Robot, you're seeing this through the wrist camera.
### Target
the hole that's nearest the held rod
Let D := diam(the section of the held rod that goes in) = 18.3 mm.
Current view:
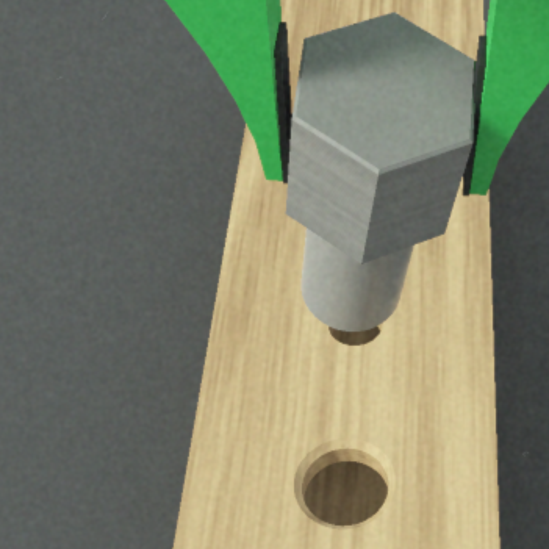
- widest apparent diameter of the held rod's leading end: 100 px
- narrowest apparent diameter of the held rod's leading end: 88 px
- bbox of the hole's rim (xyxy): [301, 444, 388, 522]
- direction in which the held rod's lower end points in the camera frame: [-0.11, 0.49, 0.87]
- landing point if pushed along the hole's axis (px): (366, 457)
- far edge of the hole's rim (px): (341, 445)
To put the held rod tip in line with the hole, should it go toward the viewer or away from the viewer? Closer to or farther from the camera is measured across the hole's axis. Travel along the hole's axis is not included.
toward
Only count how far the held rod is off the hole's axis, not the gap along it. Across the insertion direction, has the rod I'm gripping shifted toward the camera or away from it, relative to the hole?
It has shifted away from the camera.
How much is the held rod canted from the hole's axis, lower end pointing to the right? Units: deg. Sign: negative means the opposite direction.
-7
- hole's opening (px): (344, 482)
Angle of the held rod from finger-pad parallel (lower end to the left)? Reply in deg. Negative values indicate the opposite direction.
+5
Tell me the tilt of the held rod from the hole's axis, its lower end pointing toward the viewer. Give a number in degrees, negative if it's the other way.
-12
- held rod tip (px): (351, 286)
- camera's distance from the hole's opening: 25.3 cm
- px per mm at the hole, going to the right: 4.6
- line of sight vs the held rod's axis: 28°
